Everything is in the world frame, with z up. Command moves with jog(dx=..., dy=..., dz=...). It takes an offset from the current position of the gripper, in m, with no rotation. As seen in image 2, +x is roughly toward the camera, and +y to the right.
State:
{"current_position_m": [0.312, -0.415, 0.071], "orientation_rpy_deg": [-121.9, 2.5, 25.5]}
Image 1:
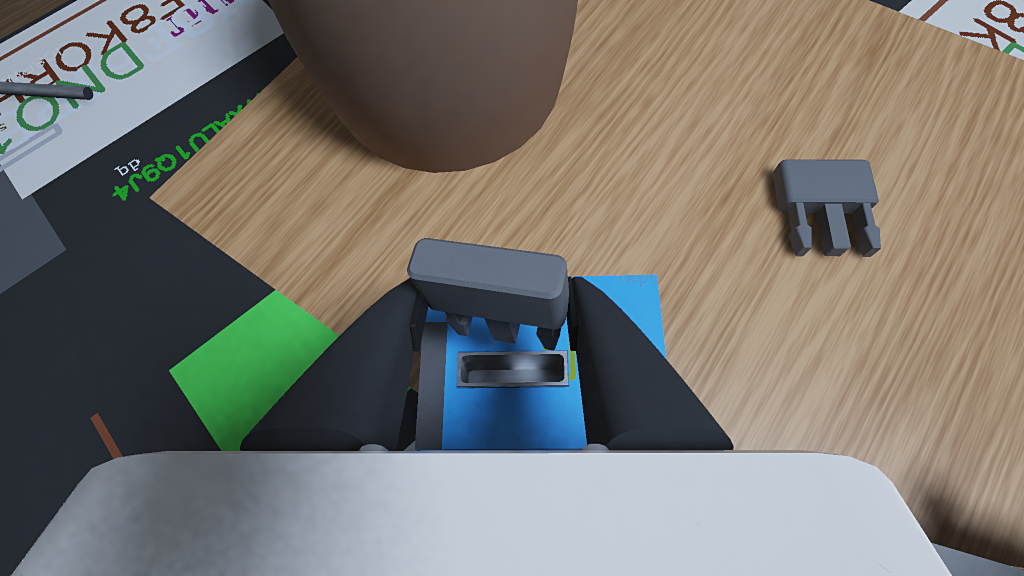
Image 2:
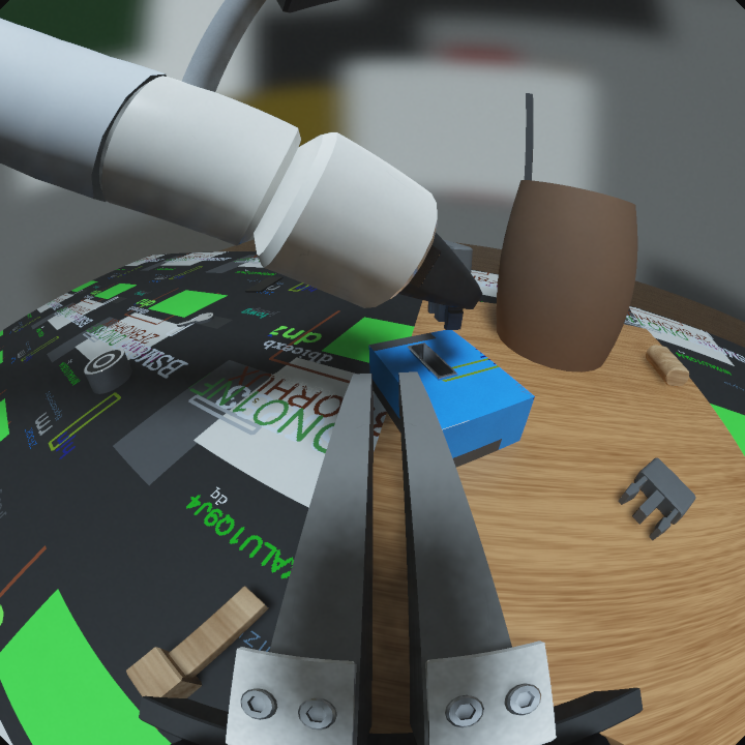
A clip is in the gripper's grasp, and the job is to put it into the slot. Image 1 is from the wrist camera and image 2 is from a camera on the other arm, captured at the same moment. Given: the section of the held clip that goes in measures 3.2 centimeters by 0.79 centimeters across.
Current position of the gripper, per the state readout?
[0.312, -0.415, 0.071]

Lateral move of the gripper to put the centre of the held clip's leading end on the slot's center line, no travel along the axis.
jog(dx=0.003, dy=-0.005, dz=0.000)

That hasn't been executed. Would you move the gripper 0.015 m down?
jog(dx=0.000, dy=0.000, dz=-0.015)
